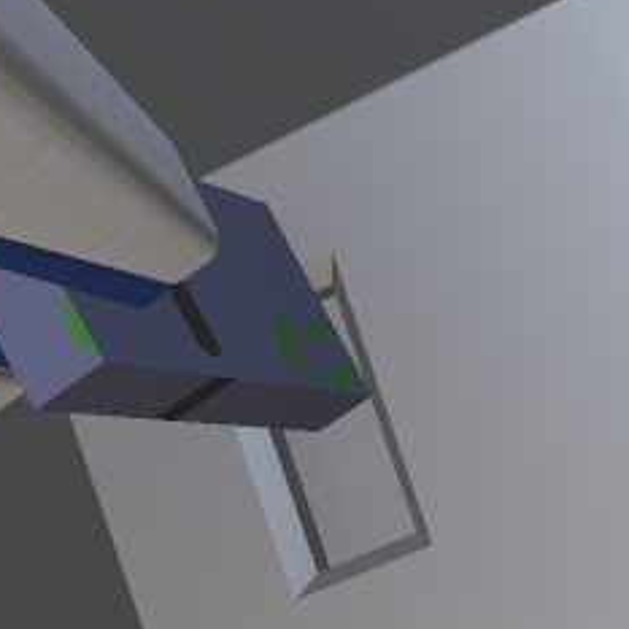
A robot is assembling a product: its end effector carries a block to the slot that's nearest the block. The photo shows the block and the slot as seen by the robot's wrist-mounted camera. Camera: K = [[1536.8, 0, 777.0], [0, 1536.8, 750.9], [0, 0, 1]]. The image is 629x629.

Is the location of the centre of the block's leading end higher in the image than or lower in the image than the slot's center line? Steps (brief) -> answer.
Tip at (292, 318), slot at (312, 427)
Gap along the axis ≈ 0.7 mm
Pushed straight in, it lands at (298, 320)
Its miss has a component of 99.8 px toward the top of the picture
Scale that way ≈ 13.99 px/mm
Offset = 99.8 / 13.99 = 7.1 mm
=> higher
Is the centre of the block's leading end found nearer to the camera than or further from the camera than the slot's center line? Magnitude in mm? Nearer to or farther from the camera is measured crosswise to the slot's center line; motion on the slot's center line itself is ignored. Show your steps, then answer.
Tip at (292, 318), slot at (312, 427)
Gap along the axis ≈ 0.7 mm
Pushed straight in, it lands at (298, 320)
Its miss has a component of 35.9 px further from the camera
Scale that way ≈ 12.41 px/mm
Offset = 35.9 / 12.41 = 2.9 mm
=> further, 2.9 mm
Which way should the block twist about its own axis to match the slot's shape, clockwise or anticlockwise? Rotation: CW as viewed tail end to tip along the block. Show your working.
Across its tip, its midline runs from (239, 222) to (345, 414)
Matched to the slot, that would run from (253, 214) to (331, 421)
So it's rolled about 9° anticlockwise
=> clockwise
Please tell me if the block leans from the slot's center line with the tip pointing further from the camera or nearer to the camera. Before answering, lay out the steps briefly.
If it were straight, the block would be seen about 33° from end-on
It's seen about 30° from end-on
Its tail end leans 33 - 30 = 3° nearer to the camera, so its tip points further from the camera
=> further
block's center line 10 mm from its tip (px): (212, 302)
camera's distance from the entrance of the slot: 11.9 cm
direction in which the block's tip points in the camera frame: [0.22, -0.16, 0.96]
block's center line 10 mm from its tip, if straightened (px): (208, 291)
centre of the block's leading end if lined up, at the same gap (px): (307, 426)
